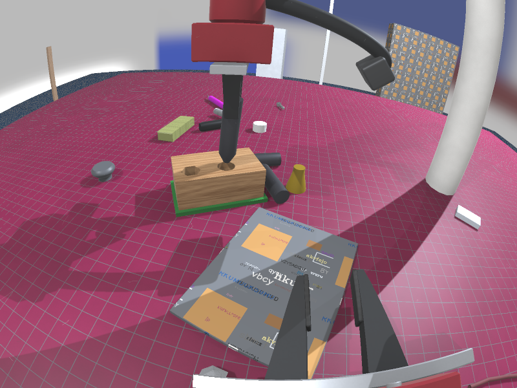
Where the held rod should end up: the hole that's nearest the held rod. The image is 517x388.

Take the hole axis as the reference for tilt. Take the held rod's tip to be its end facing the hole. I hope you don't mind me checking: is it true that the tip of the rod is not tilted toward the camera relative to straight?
Yes

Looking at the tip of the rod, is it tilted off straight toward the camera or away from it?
Away

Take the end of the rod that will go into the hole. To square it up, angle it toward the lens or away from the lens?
Toward the lens

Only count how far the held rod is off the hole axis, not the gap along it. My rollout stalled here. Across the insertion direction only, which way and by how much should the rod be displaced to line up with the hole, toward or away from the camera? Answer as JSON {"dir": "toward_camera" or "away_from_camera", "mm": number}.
{"dir": "toward_camera", "mm": 5}

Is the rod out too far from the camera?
Yes

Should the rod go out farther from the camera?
No

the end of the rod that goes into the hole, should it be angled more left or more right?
right

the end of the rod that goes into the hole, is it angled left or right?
left
